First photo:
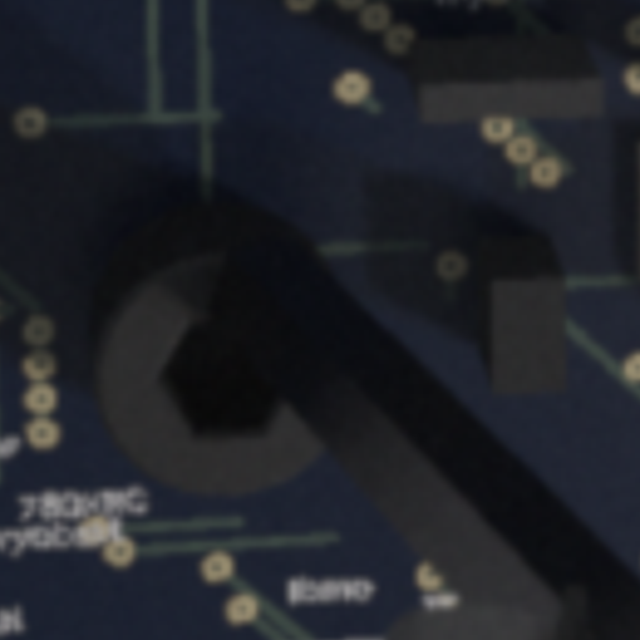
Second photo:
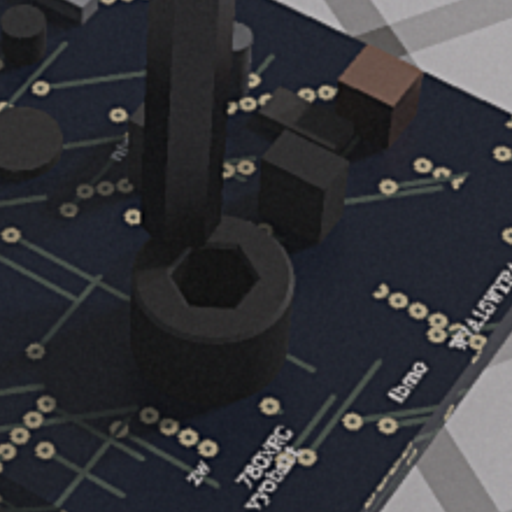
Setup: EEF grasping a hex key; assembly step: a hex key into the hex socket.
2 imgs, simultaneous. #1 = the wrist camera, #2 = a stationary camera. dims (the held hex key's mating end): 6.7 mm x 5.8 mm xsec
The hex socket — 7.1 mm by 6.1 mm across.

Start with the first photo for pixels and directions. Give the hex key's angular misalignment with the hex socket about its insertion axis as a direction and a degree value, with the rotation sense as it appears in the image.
anticlockwise 8 deg
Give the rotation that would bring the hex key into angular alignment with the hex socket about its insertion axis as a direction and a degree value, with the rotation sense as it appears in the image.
clockwise 8 deg
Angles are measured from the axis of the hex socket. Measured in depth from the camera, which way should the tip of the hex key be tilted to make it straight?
Toward the camera
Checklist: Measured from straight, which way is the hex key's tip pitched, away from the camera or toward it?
The tip is pitched 4° away from the camera.
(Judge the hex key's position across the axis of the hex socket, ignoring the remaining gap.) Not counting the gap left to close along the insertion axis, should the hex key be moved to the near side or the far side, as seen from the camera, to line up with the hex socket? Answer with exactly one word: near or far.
far
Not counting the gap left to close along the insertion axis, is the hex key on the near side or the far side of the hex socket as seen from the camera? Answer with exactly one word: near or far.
near
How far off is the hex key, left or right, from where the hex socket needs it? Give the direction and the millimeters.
2.8 mm right
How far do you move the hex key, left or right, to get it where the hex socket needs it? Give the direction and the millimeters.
2.8 mm left
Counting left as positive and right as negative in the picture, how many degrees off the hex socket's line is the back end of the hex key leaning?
-10°
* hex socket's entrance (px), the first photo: (225,377)
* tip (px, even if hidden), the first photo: (267,293)
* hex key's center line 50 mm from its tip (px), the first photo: (536,579)
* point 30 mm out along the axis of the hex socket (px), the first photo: (258,605)
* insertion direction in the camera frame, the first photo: [-0.23, -0.28, 0.93]
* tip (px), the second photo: (179,227)
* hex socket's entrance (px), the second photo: (212,275)
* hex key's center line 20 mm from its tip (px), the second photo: (190,35)
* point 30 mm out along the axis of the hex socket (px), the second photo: (225,27)
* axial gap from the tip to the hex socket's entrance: 0.6 mm
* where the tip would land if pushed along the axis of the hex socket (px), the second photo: (179,232)
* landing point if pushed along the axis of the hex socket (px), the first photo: (267,290)
